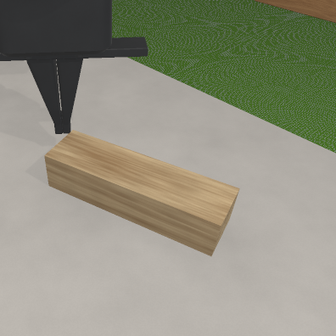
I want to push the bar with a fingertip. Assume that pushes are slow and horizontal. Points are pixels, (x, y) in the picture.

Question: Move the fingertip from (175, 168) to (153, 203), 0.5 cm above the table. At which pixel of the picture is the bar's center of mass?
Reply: (135, 187)

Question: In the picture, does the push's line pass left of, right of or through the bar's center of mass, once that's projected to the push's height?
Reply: Right of it

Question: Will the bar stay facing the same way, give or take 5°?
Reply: No
